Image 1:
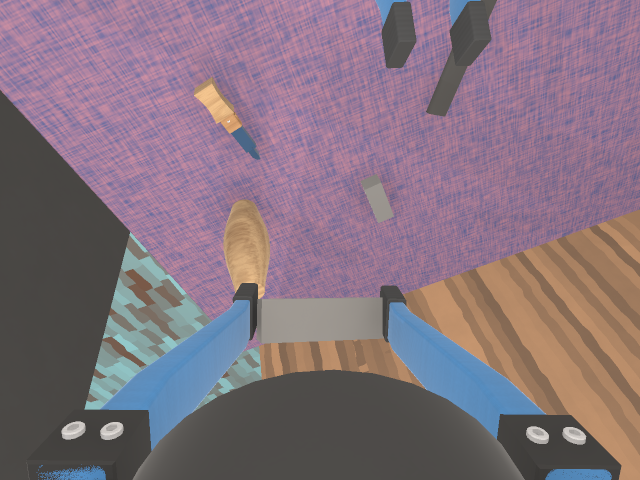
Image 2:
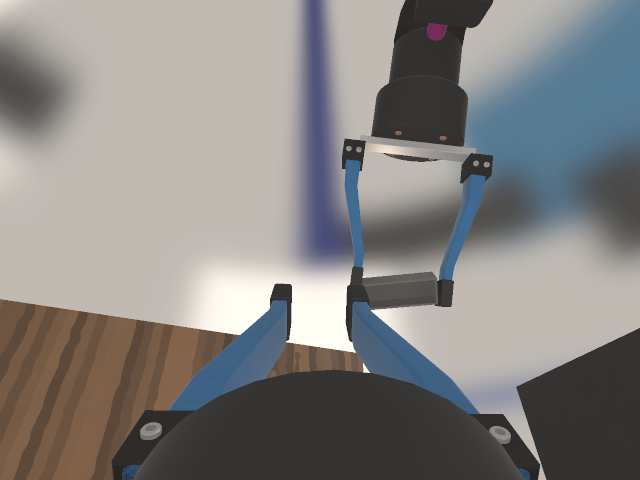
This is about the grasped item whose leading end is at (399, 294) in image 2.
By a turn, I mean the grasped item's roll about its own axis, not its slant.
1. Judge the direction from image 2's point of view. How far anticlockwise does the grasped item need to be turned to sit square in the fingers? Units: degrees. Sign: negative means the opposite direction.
-14
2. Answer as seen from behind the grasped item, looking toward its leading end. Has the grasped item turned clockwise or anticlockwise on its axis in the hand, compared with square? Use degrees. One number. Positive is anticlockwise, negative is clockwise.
-14
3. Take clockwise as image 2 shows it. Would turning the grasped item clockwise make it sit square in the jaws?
Yes
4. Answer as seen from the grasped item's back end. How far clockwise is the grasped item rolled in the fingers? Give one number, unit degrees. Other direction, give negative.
+14
